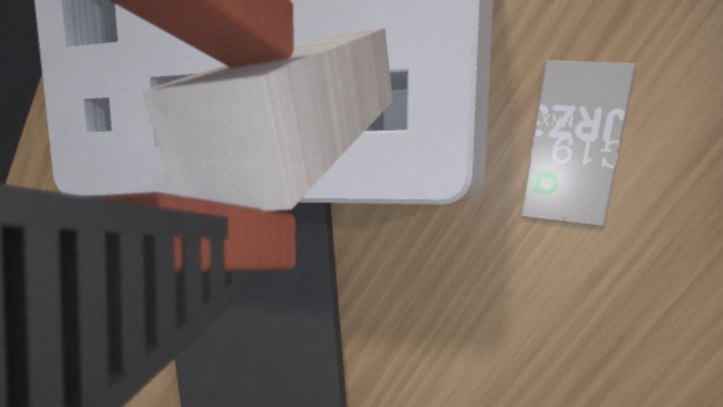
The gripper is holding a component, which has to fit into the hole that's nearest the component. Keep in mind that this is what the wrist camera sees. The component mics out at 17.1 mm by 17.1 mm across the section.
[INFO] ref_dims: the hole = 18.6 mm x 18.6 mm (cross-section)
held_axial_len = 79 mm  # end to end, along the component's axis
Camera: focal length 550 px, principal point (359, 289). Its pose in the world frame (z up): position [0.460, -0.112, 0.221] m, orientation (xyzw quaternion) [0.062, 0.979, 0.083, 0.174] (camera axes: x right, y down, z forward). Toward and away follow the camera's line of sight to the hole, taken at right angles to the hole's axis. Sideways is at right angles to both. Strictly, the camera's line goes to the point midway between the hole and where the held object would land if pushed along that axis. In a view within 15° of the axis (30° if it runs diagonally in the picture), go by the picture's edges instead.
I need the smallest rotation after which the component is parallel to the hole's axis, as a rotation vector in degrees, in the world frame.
[18, 3, 0]

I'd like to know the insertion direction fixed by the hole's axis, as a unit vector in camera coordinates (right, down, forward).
[0.33, -0.18, 0.93]

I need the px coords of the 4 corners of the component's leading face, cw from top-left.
(318, 37), (385, 27), (392, 100), (329, 107)

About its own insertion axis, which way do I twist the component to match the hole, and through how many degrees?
Clockwise, through 3.1 degrees.

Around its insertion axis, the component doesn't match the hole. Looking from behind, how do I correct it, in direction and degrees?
Clockwise by 3.1°

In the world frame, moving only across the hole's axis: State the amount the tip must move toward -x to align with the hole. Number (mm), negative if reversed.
-7.5

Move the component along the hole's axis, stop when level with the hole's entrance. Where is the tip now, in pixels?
(401, 94)

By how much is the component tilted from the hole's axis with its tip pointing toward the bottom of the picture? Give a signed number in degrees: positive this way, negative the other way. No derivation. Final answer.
-13.2

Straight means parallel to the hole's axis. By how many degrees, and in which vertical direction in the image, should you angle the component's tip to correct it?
13.2° down

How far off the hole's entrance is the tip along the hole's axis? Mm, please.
43.8 mm

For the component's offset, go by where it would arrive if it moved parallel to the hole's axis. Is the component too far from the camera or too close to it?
Too close to the camera, by 5.6 mm.

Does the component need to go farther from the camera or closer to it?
Farther from the camera, by 5.6 mm.

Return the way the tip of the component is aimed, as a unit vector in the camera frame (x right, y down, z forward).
[0.22, -0.48, 0.85]

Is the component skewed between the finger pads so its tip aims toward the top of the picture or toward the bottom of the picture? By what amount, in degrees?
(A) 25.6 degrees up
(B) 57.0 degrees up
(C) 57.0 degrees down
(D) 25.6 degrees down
A

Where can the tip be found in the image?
(356, 69)

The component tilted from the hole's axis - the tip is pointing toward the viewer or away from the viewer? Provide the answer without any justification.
away

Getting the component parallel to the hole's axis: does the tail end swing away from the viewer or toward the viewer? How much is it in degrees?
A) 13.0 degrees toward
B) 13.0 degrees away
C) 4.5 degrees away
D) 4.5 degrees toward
B

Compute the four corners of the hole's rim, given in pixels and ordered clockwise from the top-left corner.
(353, 74), (407, 70), (406, 129), (353, 131)

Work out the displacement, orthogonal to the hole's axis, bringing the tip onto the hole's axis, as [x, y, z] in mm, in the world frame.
[7.5, 0.8, 0.0]

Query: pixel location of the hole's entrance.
(379, 101)

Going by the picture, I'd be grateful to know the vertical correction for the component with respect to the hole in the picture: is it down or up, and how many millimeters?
Down, 5.0 mm
